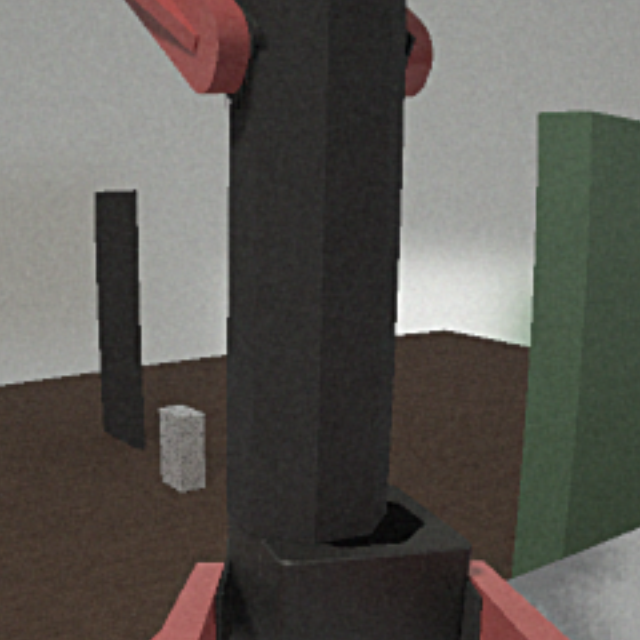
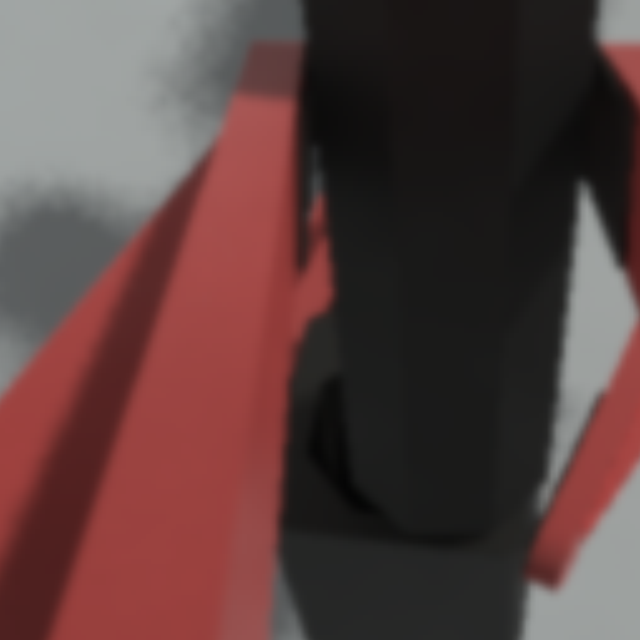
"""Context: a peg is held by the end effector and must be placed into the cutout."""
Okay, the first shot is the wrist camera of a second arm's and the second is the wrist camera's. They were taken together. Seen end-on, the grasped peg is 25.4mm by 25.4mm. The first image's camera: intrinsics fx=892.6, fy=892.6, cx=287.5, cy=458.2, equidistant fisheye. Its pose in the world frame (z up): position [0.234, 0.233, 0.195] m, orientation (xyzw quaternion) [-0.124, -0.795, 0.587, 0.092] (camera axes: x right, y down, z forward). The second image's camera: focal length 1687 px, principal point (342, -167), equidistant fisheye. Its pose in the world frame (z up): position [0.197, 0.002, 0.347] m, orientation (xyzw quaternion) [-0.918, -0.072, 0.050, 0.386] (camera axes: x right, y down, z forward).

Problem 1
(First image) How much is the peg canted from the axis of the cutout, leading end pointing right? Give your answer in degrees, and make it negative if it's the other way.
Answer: +1
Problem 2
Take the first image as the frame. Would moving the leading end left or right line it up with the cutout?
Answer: right
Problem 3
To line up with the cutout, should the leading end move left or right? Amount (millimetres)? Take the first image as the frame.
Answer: 6 mm right
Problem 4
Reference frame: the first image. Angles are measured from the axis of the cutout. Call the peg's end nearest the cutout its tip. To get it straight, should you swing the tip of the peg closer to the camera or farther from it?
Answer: closer
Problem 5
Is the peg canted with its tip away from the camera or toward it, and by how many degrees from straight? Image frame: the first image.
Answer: Tip away from the camera, 2°
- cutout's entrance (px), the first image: (344, 518)
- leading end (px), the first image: (307, 512)
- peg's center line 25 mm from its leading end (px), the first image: (311, 369)
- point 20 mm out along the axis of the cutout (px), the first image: (352, 404)
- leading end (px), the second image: (450, 447)
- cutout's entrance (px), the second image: (408, 429)
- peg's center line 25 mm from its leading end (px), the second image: (451, 357)
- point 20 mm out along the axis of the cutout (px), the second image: (399, 359)
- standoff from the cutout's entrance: 1 mm
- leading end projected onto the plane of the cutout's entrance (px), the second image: (450, 449)
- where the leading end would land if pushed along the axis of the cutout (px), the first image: (307, 515)
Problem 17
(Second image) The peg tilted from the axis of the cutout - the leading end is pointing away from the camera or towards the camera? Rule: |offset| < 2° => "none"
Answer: none
